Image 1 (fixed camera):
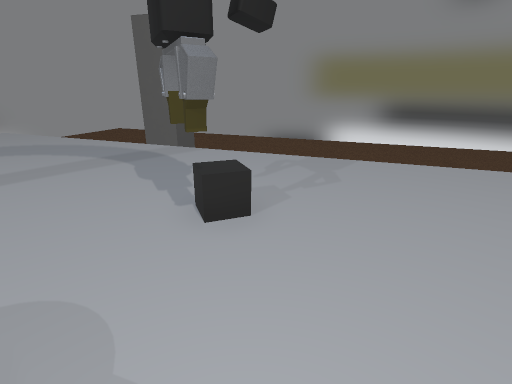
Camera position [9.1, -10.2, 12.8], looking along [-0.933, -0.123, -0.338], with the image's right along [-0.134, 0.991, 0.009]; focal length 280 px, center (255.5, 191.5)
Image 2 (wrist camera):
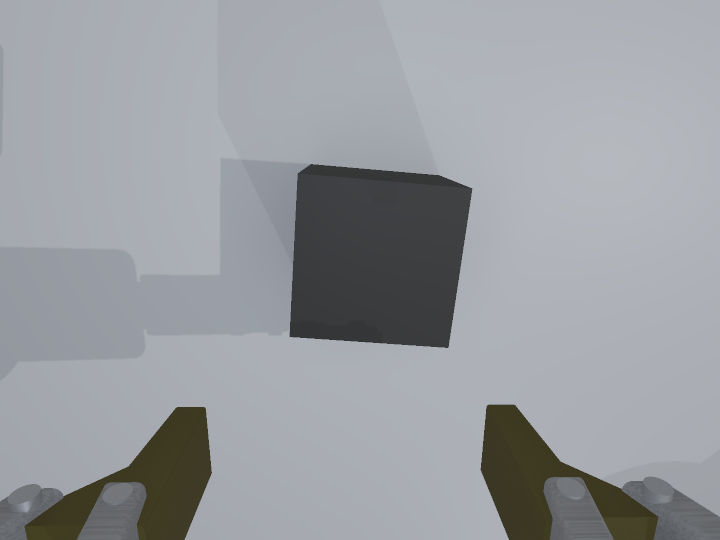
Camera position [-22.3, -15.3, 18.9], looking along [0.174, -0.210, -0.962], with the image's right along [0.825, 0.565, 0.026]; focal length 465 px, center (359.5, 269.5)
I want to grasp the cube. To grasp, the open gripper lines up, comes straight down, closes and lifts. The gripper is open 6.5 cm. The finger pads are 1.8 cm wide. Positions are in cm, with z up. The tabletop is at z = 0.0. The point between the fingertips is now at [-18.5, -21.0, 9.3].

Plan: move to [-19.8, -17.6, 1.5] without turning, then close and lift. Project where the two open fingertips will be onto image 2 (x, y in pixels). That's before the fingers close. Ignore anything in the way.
[282, 231] and [453, 232]

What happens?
It's held firmly, and lifts cleanly.

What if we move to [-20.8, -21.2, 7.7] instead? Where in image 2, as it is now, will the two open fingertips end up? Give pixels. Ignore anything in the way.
[144, 366] and [393, 365]

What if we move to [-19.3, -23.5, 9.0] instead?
[132, 487] and [391, 484]

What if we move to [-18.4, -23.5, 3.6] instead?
[220, 393] and [397, 392]

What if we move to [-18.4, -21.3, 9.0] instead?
[209, 443] and [473, 440]

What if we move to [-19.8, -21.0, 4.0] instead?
[220, 324] and [410, 324]

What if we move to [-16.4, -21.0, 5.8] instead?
[298, 401] and [501, 399]

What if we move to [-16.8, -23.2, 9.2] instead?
[222, 533] and [477, 529]
